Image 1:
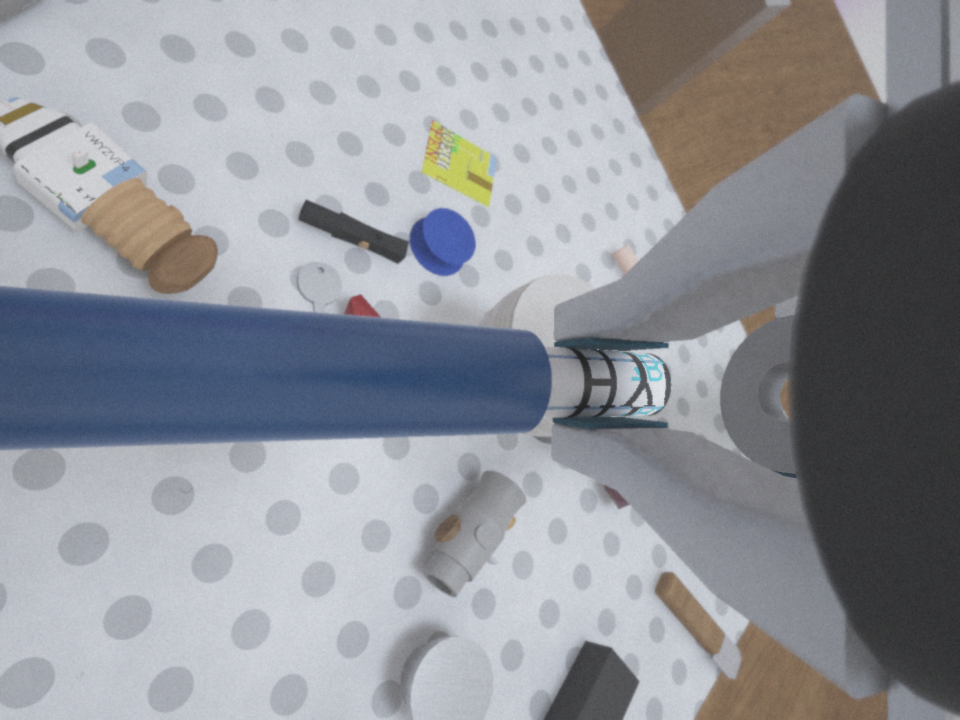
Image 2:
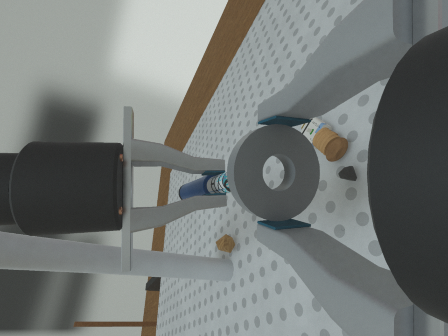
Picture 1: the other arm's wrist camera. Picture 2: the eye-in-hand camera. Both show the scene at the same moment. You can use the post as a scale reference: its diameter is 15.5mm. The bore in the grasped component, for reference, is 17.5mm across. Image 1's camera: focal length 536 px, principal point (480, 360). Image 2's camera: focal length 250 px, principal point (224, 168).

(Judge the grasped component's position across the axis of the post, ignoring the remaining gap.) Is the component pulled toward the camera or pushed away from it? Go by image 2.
pulled
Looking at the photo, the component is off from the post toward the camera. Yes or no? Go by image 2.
Yes
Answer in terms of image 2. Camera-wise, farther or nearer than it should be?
Nearer
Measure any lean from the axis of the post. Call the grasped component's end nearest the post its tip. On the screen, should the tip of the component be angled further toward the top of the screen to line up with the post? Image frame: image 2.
No
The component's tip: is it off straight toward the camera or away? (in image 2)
Away, by 6°.
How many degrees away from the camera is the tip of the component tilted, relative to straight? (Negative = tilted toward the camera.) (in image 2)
6°
